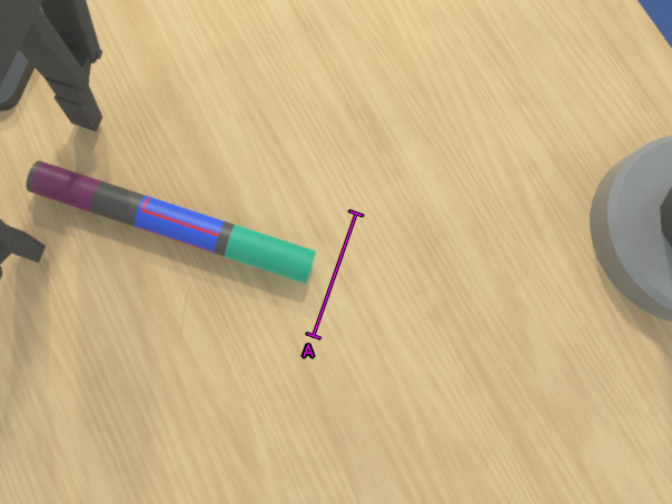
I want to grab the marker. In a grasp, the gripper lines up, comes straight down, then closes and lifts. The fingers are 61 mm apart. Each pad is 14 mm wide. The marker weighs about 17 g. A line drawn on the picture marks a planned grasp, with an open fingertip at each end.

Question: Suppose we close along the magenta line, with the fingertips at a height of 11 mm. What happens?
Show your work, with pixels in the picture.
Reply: Open fingertips: (313, 335) and (356, 213)
Way in: clear.
Between the pads: nothing. They close 4 mm to the side of it.
Answer: The fingers miss it, and close on air.
